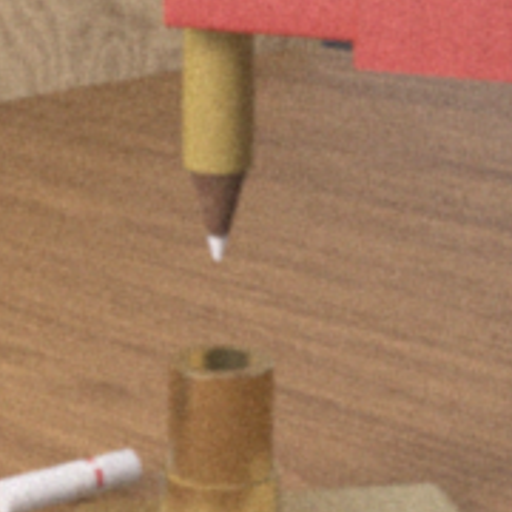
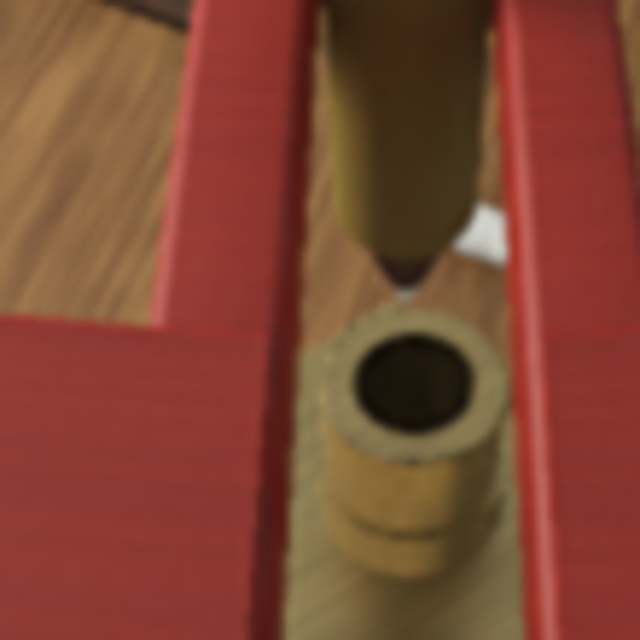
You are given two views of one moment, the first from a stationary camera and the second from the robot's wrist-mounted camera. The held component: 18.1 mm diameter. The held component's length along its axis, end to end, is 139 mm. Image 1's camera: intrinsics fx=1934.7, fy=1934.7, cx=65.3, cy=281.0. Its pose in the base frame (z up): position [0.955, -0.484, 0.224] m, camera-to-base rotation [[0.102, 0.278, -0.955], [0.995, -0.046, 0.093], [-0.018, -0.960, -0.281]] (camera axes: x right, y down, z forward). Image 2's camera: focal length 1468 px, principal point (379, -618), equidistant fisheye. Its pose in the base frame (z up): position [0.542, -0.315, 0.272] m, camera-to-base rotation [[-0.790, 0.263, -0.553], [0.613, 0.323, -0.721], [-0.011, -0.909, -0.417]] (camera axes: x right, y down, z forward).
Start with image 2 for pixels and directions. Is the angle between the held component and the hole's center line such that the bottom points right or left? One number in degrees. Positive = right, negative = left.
0.0
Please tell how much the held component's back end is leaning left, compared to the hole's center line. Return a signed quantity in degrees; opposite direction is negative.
0.0
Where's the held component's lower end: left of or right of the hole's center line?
left
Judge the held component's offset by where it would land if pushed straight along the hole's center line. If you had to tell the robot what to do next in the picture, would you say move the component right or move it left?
I'd say move it right.
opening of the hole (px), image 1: (220, 359)
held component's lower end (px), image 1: (218, 258)
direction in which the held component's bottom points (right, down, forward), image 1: [0.02, 0.96, 0.28]
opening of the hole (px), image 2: (414, 383)
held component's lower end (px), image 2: (405, 295)
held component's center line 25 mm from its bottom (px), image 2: (406, 200)
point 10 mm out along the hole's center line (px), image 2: (414, 354)
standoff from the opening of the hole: 28.1 mm
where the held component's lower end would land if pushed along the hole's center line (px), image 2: (405, 382)
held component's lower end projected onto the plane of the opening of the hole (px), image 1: (217, 361)
